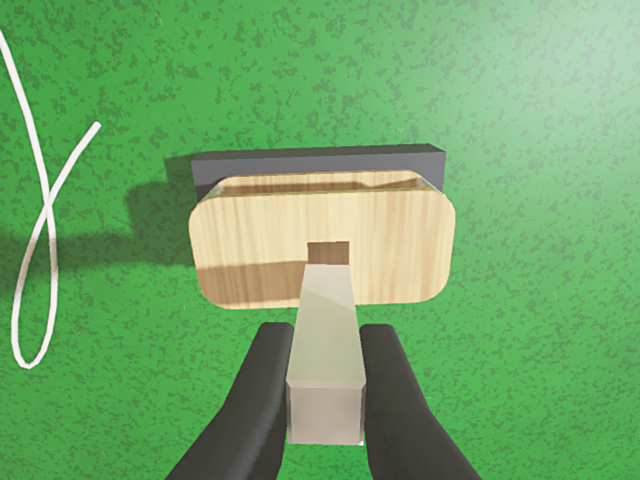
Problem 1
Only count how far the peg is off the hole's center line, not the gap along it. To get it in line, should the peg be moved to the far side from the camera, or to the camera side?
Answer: To the camera side, 7.2 mm.
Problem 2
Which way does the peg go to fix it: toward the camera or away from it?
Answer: Toward the camera, 7.2 mm.
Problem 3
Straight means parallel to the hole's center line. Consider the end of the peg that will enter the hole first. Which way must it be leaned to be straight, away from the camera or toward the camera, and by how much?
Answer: Toward the camera, 6°
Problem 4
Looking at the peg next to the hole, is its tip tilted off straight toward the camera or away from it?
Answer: Its tip is tilted off away from the camera.
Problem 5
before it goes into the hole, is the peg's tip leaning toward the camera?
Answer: no
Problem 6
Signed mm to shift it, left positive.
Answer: -1.4 mm
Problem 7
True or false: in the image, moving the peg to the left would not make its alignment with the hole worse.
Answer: False
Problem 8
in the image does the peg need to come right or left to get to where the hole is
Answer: right
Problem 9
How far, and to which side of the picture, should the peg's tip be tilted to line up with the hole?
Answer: 2° to the left
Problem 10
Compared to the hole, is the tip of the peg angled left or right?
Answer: Right.
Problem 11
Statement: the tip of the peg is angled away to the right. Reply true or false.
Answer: true
